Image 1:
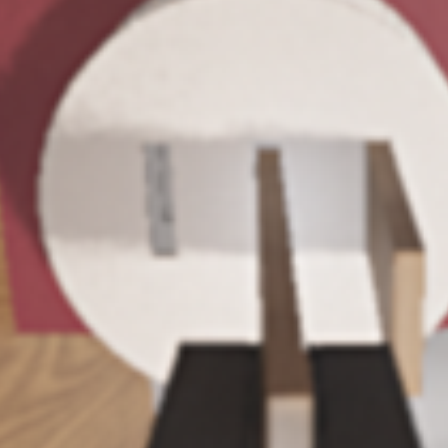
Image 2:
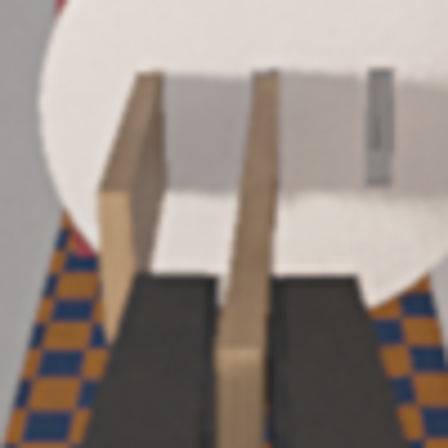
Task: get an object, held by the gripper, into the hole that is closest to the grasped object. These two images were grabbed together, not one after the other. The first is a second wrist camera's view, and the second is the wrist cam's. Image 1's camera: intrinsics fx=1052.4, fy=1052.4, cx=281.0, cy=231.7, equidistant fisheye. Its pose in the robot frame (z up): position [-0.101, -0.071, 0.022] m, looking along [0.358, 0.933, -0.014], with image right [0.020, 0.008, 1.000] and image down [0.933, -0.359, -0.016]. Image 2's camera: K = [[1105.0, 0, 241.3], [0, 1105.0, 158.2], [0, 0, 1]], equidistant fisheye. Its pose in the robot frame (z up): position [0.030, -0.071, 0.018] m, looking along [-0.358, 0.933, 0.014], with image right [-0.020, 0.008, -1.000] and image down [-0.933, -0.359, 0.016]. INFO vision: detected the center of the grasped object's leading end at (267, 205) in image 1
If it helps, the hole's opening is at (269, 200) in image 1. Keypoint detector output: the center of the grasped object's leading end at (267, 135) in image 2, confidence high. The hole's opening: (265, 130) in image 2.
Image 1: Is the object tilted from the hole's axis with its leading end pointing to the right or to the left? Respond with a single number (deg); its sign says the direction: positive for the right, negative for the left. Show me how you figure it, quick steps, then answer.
Leading end at (267, 205)
50 mm back along its center line: (276, 322)
If it were straight, that would be at (260, 325)
The difference has a component of 15.6 px to the right
At about 7.12 px/mm, that's 15.6 / 7.12 = 2.2 mm
Its back end leans asin(2.2 / 50) = 3° that way, so its leading end points to the left
Answer: -3
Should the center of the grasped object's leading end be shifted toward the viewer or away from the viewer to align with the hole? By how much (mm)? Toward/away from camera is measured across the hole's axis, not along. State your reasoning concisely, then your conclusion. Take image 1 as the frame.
Image 1: leading end at (267, 205), hole at (269, 200)
Image 2: leading end at (267, 135), hole at (265, 130)
Let g be the gap along the axis, d the offset away from image 1's camera, and s the offset to the right in image 1
s ≈ -0.2 mm
In image 1 it looks 1.1 mm out along the axis: 0.33 g + 0.94 d = 1.1
In image 2 it looks 0.8 mm out along the axis: 0.33 g - 0.94 d - 0.1 s = 0.8
Solving: g = 2.8 mm, d = 0.2 mm
Answer: 0.2 mm toward
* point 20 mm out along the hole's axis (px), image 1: (266, 239)
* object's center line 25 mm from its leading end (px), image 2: (262, 190)
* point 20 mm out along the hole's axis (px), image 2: (267, 172)
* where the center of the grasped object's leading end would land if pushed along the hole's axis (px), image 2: (266, 129)
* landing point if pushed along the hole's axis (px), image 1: (268, 200)
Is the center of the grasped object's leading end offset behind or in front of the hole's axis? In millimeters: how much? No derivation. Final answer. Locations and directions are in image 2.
0.2 mm in front
